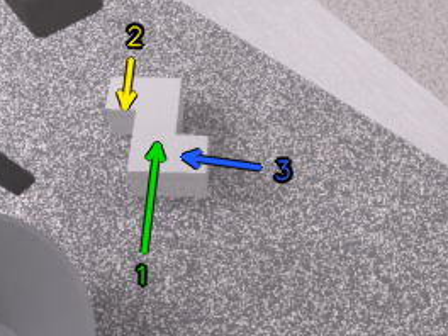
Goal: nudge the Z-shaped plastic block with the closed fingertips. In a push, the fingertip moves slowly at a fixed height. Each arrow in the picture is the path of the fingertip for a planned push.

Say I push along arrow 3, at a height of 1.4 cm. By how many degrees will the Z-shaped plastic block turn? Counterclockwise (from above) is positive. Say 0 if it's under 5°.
-16
